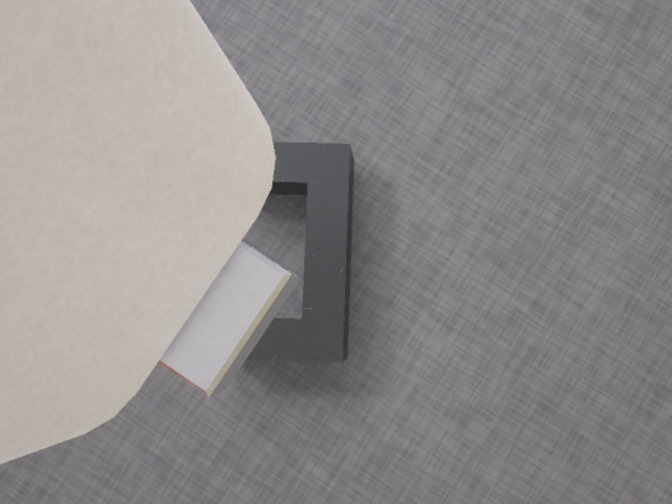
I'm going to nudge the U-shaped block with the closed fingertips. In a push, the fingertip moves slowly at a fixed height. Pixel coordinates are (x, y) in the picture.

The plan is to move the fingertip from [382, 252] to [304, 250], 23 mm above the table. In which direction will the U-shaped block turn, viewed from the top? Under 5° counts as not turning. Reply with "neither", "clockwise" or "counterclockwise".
neither
